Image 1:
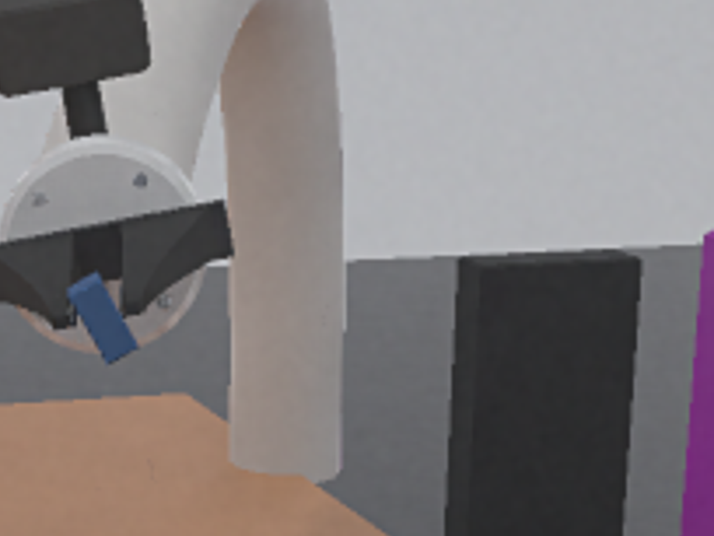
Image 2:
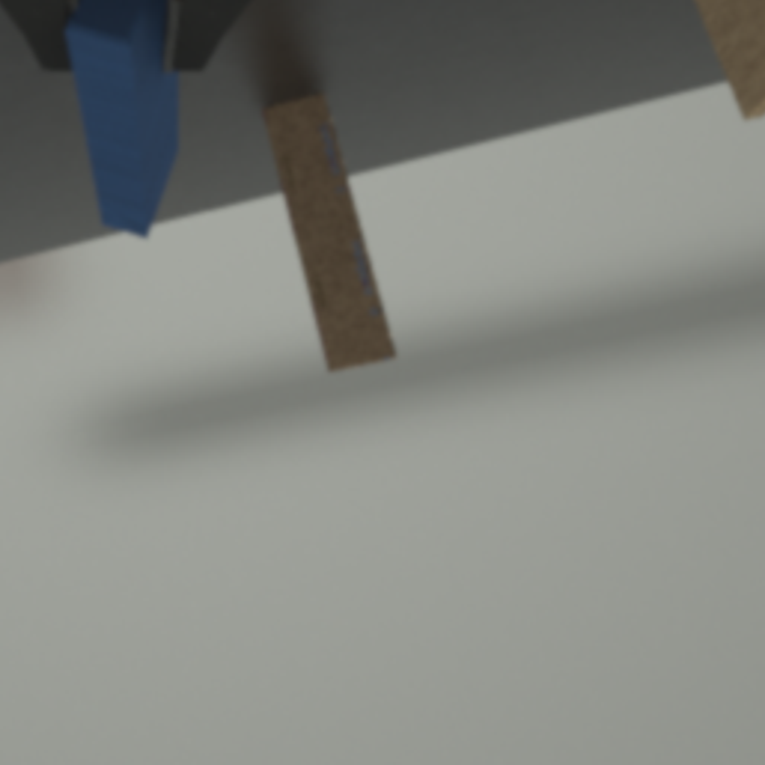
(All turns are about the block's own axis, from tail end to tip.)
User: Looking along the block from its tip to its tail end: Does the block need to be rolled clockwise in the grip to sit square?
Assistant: Yes
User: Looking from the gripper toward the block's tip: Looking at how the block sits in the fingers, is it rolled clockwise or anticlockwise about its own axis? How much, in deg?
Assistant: Clockwise, 19°
